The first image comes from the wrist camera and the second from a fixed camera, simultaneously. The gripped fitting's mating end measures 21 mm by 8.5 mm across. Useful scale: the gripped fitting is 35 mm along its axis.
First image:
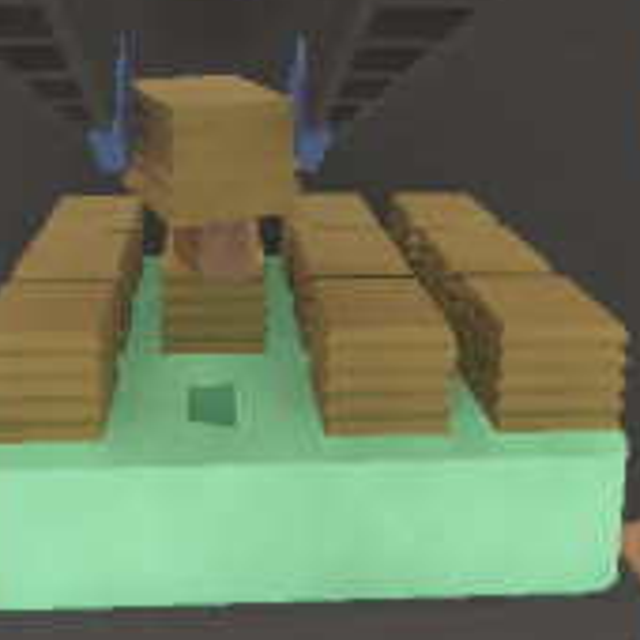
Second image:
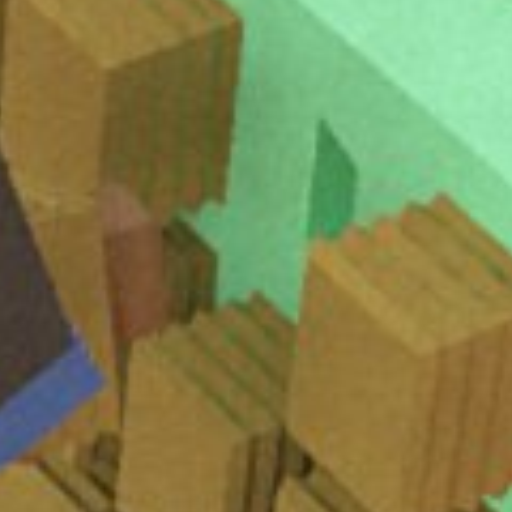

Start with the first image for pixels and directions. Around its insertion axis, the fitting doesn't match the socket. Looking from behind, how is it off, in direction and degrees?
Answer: Counter-clockwise by 21°
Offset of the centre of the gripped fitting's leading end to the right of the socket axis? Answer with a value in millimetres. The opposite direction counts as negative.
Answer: -1.3
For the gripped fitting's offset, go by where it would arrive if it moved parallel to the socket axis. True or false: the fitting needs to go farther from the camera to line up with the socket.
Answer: True
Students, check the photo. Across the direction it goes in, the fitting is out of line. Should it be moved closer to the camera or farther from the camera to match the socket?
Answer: Farther
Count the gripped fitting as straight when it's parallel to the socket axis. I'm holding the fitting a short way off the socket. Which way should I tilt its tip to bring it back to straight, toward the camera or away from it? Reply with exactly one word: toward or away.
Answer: toward
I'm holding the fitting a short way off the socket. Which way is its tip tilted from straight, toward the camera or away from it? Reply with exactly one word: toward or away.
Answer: away
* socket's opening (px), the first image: x=214, y=401
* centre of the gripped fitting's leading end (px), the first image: x=207, y=265
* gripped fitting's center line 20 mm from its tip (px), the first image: x=206, y=167
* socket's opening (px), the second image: x=328, y=197
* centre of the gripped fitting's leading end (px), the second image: x=146, y=266
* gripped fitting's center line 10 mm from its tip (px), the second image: x=82, y=287
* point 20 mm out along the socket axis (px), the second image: x=201, y=246
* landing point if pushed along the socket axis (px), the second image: x=335, y=193
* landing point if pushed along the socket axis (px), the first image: x=207, y=404
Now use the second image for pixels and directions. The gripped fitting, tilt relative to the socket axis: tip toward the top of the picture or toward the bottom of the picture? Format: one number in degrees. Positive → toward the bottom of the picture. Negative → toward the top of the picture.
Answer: 2
